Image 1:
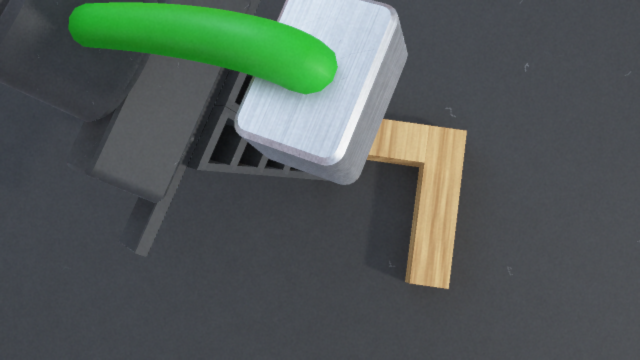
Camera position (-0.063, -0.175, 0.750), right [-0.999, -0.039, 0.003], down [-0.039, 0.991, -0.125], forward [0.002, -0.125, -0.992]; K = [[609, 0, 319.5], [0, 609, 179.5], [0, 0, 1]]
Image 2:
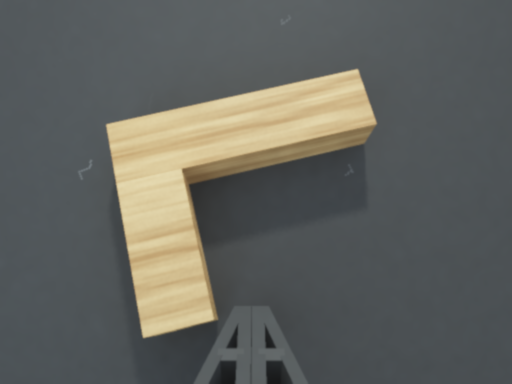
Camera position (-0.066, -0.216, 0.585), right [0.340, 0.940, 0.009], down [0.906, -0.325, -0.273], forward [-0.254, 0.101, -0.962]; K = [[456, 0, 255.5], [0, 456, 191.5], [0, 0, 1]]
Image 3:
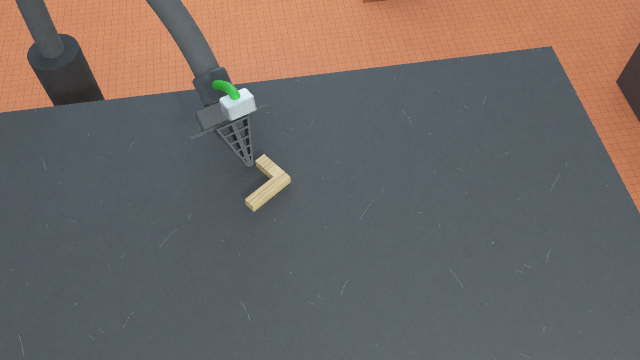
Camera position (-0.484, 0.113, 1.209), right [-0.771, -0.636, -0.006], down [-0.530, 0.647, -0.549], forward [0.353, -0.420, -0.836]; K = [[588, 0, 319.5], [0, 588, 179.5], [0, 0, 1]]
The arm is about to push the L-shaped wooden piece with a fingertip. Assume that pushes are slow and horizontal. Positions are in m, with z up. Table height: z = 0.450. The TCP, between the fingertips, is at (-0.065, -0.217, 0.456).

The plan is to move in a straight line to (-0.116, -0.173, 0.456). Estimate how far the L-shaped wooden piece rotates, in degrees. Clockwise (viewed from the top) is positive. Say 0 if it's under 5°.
-16
